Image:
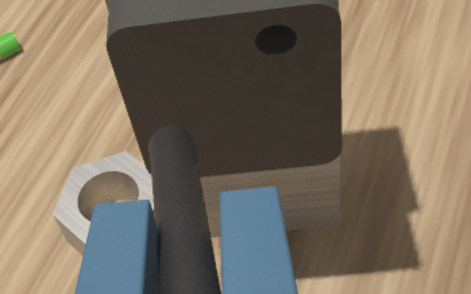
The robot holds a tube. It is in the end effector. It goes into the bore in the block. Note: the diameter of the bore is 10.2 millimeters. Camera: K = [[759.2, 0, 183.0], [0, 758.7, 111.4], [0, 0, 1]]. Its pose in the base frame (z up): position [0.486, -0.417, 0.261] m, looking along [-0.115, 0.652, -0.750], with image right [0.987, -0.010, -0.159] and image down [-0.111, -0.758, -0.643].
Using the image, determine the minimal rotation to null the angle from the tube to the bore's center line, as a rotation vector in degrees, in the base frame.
[21, 0, -8]
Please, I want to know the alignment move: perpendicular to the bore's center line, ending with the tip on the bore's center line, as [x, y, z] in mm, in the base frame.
[25.1, 0.0, -4.9]
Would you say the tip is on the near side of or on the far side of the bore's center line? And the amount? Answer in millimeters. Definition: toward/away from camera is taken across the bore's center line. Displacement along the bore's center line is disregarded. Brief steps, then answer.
Tip at x=171, y=144, bore at x=276, y=40
Gap along the axis ≈ 33.0 mm
Pushed straight in, it lands at x=171, y=38
Its miss has a component of 9.0 px to the near side
Scale that way ≈ 2.96 px/mm
Offset = 9.0 / 2.96 = 3.0 mm
Answer: 3.0 mm to the near side
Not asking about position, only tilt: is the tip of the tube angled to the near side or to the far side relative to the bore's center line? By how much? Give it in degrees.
21° to the far side
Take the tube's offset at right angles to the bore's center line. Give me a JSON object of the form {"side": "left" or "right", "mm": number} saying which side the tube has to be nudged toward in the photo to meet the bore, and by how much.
{"side": "right", "mm": 25.4}
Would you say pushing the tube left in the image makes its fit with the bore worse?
Yes
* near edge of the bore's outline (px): x=276, y=25
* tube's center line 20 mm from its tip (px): x=178, y=197
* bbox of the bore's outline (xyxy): [255, 24, 296, 55]
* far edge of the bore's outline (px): x=275, y=55
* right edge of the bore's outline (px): x=296, y=38
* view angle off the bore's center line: 44°
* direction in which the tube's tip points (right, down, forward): [-0.08, -0.46, 0.88]
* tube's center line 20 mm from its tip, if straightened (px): x=171, y=224
